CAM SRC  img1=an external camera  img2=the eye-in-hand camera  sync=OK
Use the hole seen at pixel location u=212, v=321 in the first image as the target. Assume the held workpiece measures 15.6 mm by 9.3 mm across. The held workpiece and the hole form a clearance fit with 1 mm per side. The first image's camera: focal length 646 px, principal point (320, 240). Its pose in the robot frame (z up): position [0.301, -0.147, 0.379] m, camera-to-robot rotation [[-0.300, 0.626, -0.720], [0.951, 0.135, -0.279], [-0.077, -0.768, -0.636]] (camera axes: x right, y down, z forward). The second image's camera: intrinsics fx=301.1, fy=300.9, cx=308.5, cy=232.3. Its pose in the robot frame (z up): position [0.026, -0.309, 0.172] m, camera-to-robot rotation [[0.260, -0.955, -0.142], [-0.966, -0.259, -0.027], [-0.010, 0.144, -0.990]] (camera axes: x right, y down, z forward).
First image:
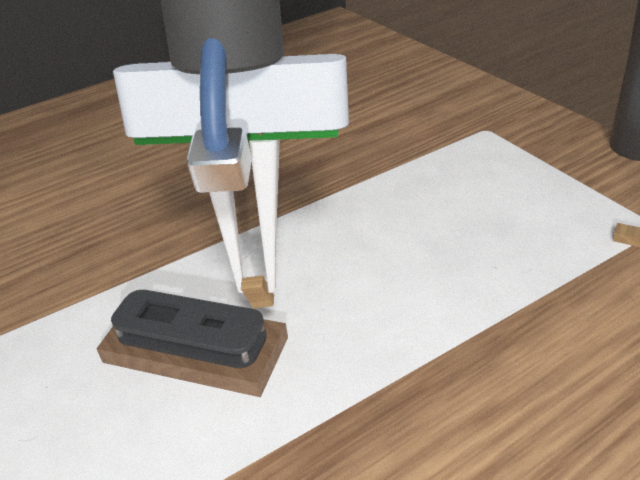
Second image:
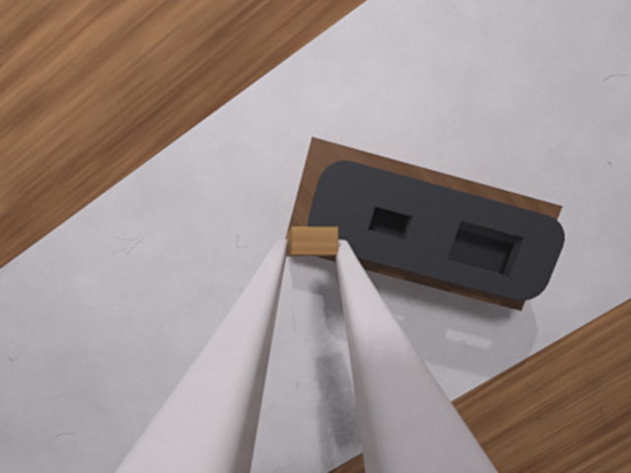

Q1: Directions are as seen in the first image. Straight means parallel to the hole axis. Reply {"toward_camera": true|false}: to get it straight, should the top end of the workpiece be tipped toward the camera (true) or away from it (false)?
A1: {"toward_camera": false}
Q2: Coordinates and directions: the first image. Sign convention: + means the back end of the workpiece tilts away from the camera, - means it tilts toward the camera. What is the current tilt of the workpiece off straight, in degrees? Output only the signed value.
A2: -11
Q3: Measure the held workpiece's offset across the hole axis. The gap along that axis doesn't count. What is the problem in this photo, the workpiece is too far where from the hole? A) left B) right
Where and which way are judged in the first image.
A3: B
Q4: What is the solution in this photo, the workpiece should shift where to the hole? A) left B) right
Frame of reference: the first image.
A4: A
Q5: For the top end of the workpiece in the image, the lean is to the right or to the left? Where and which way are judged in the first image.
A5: left
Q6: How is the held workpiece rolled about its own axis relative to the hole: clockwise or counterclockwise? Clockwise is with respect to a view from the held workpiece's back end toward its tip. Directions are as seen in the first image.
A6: counterclockwise
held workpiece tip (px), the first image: (263, 301)
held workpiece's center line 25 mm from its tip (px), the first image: (252, 283)
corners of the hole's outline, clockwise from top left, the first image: (205, 313), (226, 317), (220, 329), (198, 324)
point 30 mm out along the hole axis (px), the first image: (205, 292)
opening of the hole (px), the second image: (390, 223)
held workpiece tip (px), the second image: (304, 245)
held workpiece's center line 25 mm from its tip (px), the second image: (314, 241)
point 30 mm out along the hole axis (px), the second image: (412, 232)
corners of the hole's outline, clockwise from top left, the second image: (375, 206), (412, 216), (405, 240), (367, 230)
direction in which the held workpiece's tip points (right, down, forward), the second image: [-0.15, 0.10, 0.98]
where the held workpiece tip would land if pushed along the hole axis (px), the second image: (304, 241)
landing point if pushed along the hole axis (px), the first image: (265, 312)
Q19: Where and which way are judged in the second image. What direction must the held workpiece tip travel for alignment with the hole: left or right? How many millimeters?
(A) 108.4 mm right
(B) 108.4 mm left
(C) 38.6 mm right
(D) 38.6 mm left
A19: C
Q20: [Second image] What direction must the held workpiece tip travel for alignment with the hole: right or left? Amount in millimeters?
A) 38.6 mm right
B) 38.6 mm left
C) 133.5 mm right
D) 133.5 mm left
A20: A
